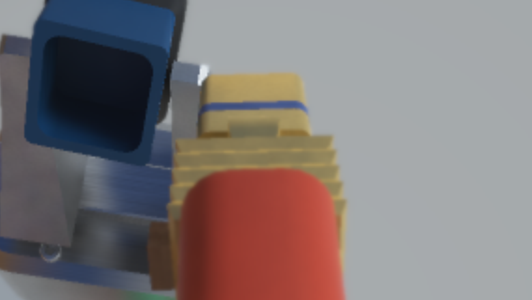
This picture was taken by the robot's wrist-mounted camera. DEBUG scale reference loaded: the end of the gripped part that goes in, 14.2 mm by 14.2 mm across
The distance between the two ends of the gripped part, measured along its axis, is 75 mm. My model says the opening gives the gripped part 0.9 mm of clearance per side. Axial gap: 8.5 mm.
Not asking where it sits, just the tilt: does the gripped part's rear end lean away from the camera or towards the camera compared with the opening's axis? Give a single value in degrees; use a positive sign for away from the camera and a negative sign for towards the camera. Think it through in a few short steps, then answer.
Tip at (252, 120)
30 mm back along its center line: (257, 226)
If it were straight, that would be at (255, 226)
The difference has a component of 0.0 px towards the camera
At about 7.65 px/mm, that's 0.0 / 7.65 = 0.0 mm
Its rear end leans asin(0.0 / 30) = 0° that way
=> 0

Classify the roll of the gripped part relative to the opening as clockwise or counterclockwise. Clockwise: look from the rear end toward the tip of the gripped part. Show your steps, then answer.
Across its tip, its midline runs from (205, 121) to (300, 119)
Matched to the opening, that would run from (206, 110) to (298, 130)
So it's rolled about 15° counterclockwise
=> Counterclockwise
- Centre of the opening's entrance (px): (94, 96)
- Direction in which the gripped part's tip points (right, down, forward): [-0.02, -0.61, 0.79]
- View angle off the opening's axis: 24°
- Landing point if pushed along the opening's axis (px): (252, 97)
